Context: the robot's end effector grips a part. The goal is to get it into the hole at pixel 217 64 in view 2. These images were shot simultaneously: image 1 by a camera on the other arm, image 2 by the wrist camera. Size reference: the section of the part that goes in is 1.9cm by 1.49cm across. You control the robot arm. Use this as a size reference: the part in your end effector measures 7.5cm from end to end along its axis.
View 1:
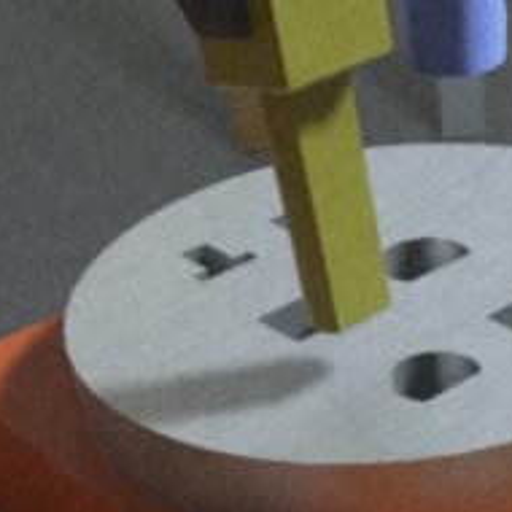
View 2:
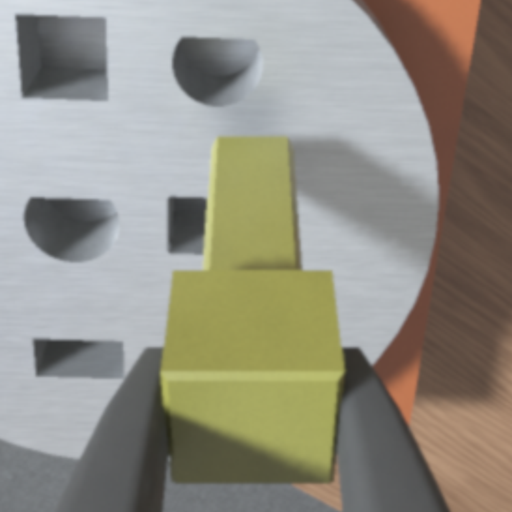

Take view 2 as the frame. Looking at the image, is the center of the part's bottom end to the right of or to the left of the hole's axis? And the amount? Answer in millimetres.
8.5 mm right
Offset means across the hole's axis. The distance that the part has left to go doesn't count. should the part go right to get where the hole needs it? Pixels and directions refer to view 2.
no
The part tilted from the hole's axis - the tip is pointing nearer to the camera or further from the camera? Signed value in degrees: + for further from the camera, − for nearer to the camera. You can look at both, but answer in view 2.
-9
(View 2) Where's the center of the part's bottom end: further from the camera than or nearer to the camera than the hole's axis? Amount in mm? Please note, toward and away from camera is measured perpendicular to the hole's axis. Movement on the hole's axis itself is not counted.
17.0 mm further
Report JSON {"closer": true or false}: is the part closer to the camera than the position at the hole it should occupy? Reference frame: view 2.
{"closer": false}
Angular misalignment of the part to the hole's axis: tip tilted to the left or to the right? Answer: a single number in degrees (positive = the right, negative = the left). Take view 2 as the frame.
0
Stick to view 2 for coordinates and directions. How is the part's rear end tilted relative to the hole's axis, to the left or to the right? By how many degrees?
0°
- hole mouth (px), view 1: (434, 375)
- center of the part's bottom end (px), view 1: (350, 316)
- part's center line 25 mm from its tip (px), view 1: (327, 204)
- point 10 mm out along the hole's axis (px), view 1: (431, 335)
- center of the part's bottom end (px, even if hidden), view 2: (252, 154)
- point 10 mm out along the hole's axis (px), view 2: (216, 80)
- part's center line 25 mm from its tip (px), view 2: (252, 225)
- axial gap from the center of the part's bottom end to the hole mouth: 12.4 mm
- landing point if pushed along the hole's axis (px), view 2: (251, 132)
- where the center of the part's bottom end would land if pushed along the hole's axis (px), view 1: (356, 365)
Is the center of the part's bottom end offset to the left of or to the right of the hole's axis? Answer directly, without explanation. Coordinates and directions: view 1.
left
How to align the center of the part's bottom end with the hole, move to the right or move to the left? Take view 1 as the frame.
right
